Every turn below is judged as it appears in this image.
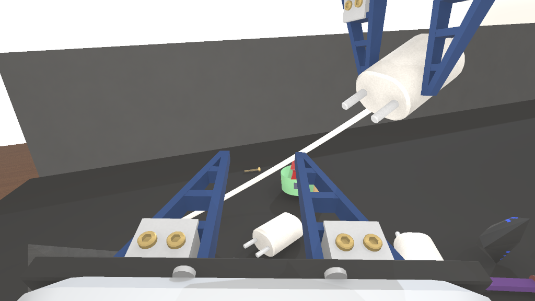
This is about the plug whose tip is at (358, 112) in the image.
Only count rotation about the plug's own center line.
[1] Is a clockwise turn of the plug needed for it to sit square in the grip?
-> No
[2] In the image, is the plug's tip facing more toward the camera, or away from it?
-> Toward
